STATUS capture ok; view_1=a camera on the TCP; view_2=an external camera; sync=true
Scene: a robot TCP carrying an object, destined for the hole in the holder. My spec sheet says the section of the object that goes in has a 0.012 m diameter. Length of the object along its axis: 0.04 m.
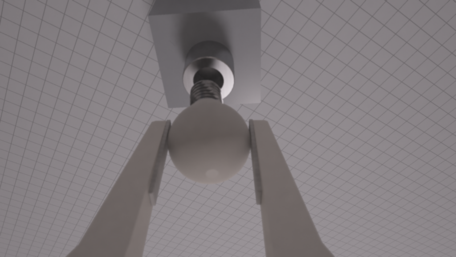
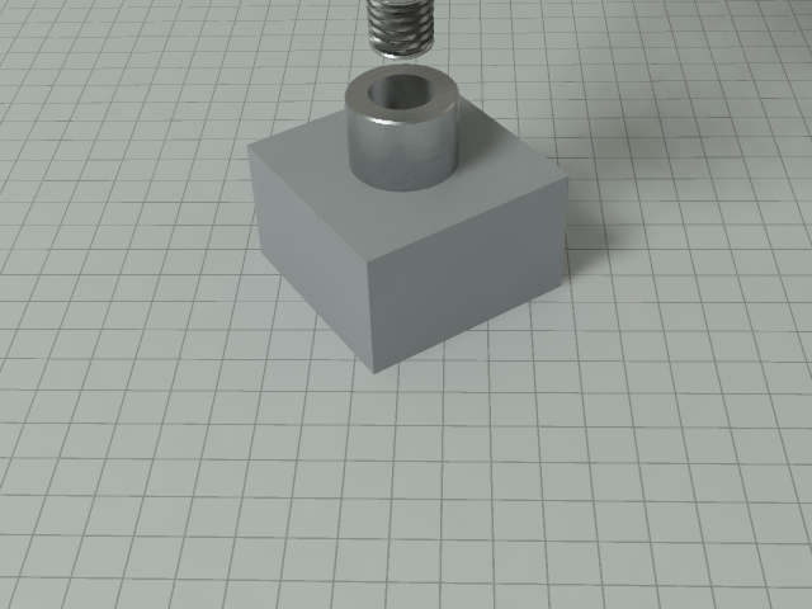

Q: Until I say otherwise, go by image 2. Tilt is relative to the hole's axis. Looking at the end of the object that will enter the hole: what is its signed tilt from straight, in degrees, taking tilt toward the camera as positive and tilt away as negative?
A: -5°
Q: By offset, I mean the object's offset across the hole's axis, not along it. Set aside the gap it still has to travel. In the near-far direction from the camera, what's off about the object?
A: It's too far from the camera.
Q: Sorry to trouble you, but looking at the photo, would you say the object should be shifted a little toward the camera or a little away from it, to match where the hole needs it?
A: toward
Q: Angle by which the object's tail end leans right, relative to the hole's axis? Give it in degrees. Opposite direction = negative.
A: 0
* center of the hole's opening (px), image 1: x=208, y=81
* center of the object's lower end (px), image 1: x=205, y=92
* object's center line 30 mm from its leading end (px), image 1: x=210, y=148
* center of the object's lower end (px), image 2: x=401, y=42
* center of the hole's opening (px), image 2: x=401, y=91
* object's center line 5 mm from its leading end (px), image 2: x=400, y=18
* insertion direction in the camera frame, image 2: [0.03, 0.75, 0.66]
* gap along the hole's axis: 9 mm
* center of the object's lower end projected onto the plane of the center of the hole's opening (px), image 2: x=403, y=88
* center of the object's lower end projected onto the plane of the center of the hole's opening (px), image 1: x=206, y=79
